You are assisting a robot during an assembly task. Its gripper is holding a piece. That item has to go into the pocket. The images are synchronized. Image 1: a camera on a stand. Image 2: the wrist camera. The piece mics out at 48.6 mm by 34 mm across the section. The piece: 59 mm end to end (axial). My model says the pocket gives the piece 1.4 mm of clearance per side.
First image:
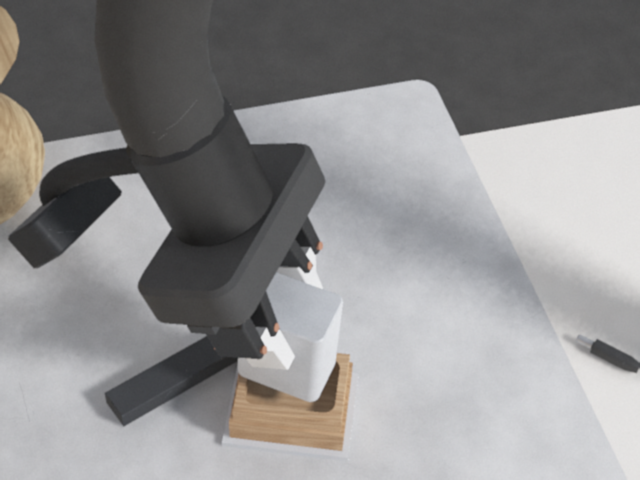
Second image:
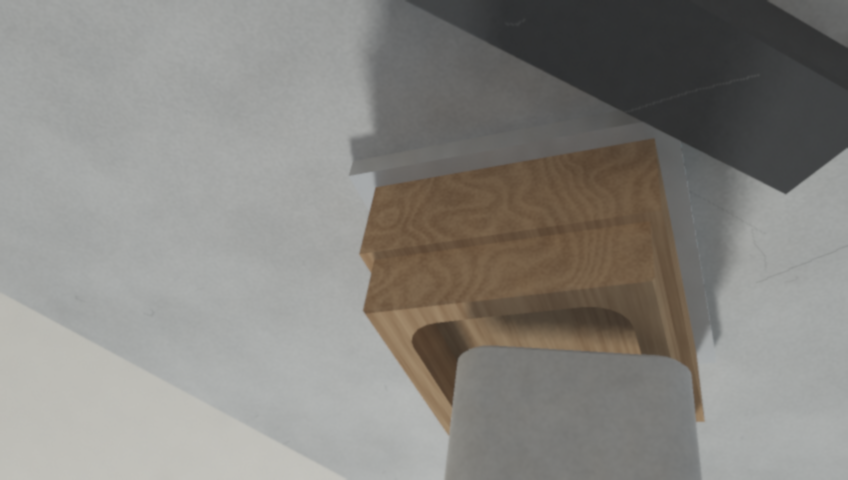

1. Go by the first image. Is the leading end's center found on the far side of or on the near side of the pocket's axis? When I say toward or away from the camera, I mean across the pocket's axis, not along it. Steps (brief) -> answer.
The first image: leading end at [286, 366], pocket at [292, 381]
The second image: leading end at [565, 423], pocket at [546, 398]
Let g be the gap along the axis, d the offset away from the first image's camera, and s the offset to the right in the first image
s ≈ -3.3 mm
In the first image it looks 8.2 mm out along the axis: 0.55 g + 0.84 d = 8.2
In the second image it looks 4.0 mm out along the axis: 0.87 g - 0.18 d + 0.46 s = 4.0
Solving: g = 7.4 mm, d = 4.9 mm
Answer: far side

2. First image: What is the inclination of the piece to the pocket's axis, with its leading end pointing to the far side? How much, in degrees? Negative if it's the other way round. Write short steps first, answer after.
If it were straight, the piece would be seen about 34° from end-on
It's seen about 33° from end-on
Its tail end leans 34 - 33 = 1° to the near side, so its leading end points to the far side
Answer: 1

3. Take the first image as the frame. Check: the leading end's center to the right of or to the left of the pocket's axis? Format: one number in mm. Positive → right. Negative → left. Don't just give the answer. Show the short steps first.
Leading end at [286, 366], pocket at [292, 381]
Gap along the axis ≈ 7.4 mm
Pushed straight in, it lands at [286, 373]
Its miss has a component of 5.9 px left
Scale that way ≈ 1.76 px/mm
Offset = 5.9 / 1.76 = 3.4 mm
Answer: -3.4

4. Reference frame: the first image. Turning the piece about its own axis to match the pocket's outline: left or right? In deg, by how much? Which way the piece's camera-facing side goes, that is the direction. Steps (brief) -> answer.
Across its leading end, its midline runs from [248, 351] to [325, 380]
Matched to the pocket, that would run from [245, 360] to [328, 371]
So it's rolled about 15° left
Answer: 15 deg right

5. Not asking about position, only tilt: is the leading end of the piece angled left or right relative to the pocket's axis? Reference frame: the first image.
left

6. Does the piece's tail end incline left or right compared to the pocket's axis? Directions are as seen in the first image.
right
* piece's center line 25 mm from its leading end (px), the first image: [288, 341]
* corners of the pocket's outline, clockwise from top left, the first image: [252, 349], [341, 359], [333, 414], [242, 403]
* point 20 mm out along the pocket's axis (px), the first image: [292, 361]
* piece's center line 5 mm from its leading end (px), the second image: [565, 451]
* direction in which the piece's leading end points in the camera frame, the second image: [0.13, -0.77, 0.63]
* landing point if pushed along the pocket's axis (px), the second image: [566, 384]
